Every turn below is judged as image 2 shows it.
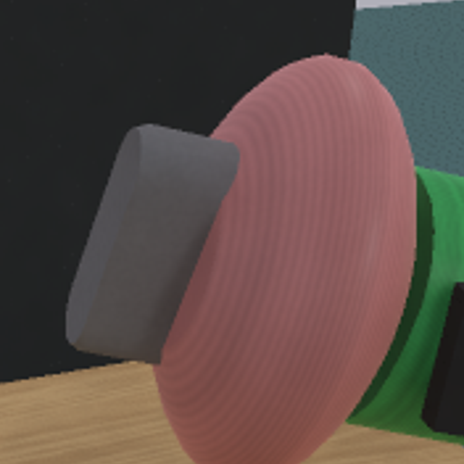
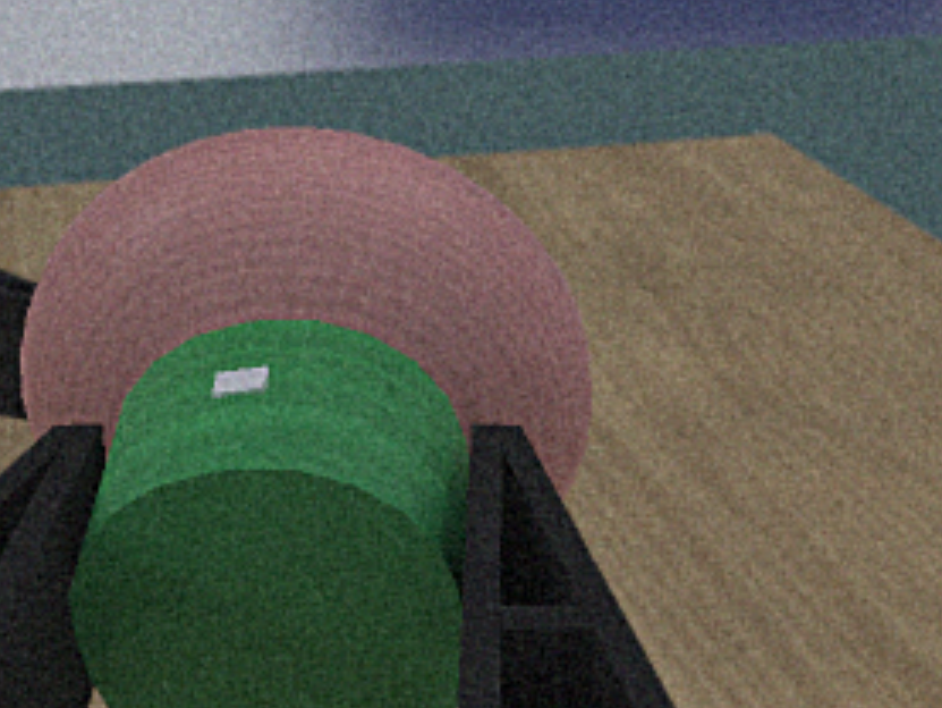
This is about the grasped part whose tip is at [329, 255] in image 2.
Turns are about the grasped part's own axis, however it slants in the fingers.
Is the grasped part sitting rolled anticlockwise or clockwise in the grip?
anticlockwise
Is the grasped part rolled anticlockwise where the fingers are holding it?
yes
